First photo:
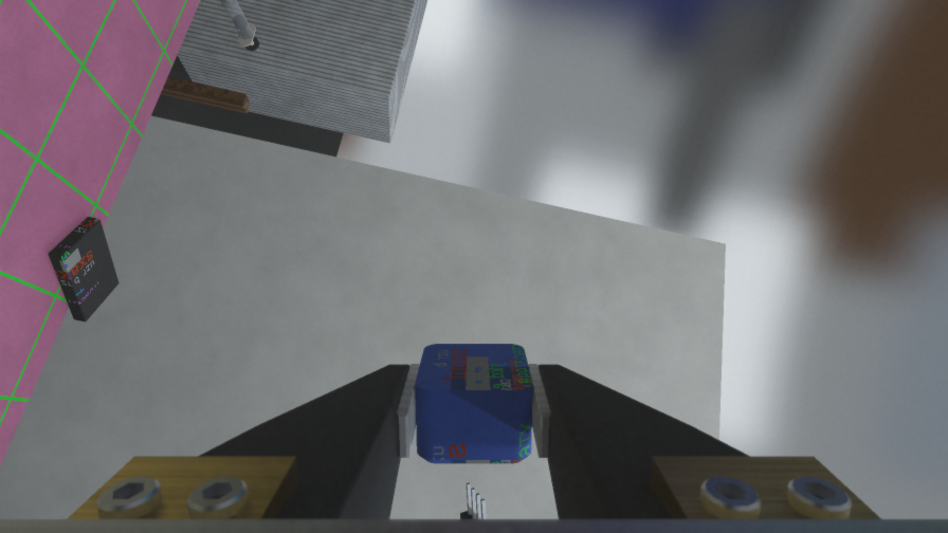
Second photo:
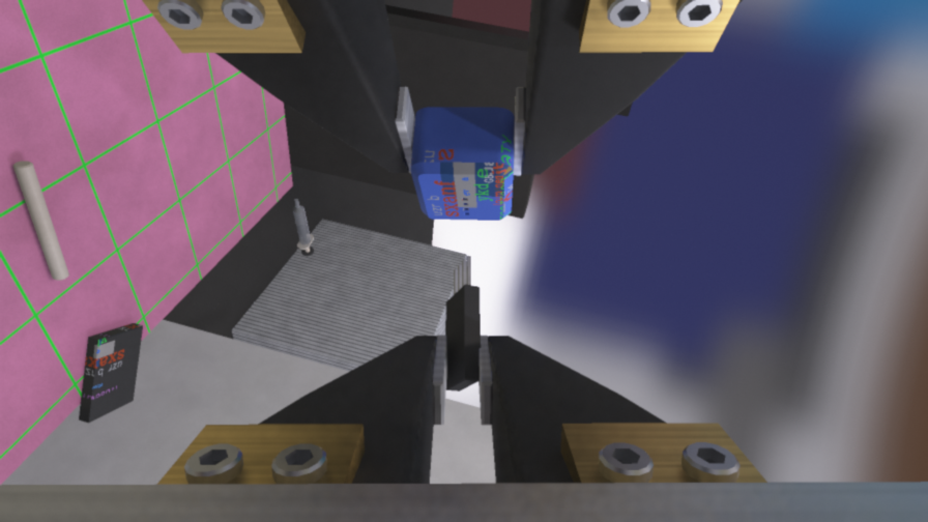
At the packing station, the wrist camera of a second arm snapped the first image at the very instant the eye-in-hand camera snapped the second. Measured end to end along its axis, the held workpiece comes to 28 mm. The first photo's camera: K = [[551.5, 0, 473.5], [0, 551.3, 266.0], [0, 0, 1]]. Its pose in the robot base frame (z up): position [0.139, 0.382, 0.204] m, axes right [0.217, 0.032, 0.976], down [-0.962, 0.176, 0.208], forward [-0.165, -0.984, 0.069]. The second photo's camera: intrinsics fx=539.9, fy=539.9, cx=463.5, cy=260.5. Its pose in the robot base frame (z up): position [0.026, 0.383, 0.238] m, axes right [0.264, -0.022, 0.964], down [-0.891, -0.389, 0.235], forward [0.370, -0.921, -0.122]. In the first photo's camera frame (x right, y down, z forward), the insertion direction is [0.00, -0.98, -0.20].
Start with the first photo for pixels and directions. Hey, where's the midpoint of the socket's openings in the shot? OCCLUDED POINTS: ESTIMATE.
[475, 426]

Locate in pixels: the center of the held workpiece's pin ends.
[475, 491]

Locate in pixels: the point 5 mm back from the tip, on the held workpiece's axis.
[476, 512]

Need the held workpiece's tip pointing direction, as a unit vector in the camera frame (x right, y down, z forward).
[-0.05, -0.99, -0.14]

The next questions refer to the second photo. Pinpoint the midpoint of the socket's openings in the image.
[465, 206]

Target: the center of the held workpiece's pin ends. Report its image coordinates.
[462, 263]

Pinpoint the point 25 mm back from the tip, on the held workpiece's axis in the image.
[462, 372]

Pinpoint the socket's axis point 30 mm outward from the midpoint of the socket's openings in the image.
[459, 329]

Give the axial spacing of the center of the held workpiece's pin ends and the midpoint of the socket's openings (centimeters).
1.50 cm

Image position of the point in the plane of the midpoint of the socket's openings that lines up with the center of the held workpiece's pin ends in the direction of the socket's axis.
[465, 204]

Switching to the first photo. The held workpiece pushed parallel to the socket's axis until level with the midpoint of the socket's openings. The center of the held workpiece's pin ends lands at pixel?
[475, 429]

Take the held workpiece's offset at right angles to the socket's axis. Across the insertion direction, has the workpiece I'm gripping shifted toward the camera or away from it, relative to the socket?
It has shifted toward the camera.

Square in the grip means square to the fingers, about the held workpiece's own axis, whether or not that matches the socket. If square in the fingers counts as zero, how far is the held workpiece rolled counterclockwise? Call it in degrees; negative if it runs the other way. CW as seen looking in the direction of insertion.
-22.3

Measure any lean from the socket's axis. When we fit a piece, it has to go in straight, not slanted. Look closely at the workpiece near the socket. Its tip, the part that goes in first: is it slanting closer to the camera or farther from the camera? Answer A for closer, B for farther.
B

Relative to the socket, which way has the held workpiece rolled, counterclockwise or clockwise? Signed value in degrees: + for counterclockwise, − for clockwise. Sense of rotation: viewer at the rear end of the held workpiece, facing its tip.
-25.5

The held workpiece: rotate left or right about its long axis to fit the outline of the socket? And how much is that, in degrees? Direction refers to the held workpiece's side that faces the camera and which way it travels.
Left, 25.5°

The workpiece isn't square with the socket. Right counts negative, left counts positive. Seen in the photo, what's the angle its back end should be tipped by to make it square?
3.1°

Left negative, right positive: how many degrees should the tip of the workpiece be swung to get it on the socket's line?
3.1°
